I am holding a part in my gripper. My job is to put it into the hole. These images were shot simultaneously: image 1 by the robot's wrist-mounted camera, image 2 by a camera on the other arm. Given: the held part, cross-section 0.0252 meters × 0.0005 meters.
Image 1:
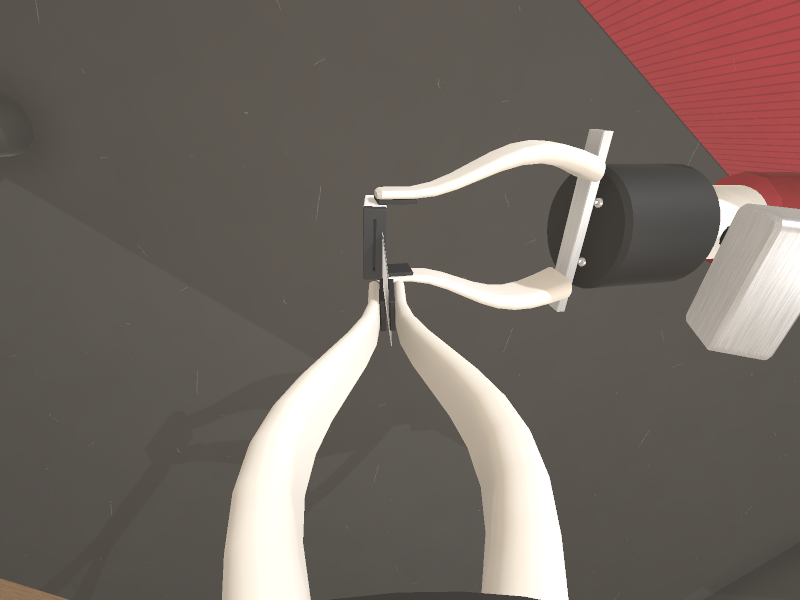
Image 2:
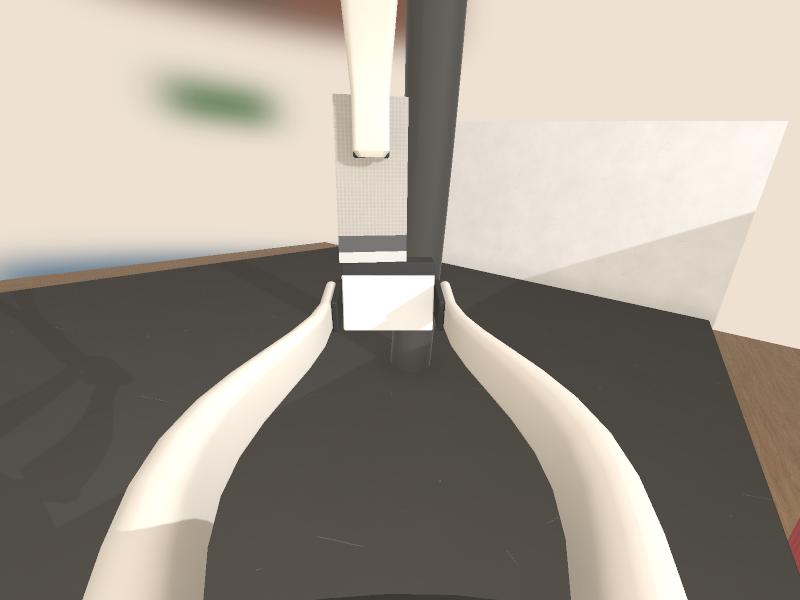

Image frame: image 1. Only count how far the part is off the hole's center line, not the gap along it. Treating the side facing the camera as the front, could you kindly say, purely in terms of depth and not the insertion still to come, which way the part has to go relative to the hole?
Toward the front

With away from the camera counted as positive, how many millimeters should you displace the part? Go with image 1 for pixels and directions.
-6 mm

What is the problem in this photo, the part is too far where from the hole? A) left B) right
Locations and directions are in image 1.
B

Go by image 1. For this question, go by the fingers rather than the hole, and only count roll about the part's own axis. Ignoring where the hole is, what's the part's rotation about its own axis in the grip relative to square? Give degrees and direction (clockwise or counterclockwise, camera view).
5° counterclockwise

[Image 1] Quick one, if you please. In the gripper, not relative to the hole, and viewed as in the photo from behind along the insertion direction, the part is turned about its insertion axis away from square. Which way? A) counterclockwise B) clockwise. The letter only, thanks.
A

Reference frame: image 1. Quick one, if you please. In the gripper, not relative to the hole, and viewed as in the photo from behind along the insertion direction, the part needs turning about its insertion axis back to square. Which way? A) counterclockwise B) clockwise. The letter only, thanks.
B

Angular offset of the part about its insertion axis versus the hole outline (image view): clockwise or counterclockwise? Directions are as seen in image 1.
counterclockwise

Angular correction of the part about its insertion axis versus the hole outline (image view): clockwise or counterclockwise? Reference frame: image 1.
clockwise
